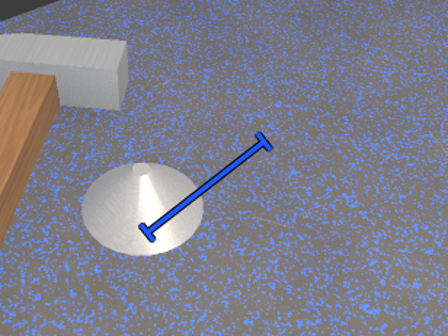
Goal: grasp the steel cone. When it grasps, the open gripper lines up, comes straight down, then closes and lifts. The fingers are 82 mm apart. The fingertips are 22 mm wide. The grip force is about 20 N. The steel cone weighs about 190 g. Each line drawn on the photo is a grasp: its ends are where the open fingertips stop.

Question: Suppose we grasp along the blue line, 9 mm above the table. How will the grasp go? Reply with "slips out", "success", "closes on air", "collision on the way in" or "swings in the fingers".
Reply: collision on the way in
